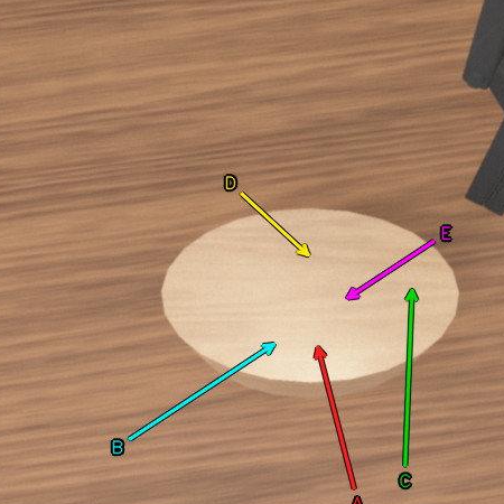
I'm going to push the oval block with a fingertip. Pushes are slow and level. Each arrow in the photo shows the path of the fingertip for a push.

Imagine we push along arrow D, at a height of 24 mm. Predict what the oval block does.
It slides, and turns clockwise by about 15° (seen from above).
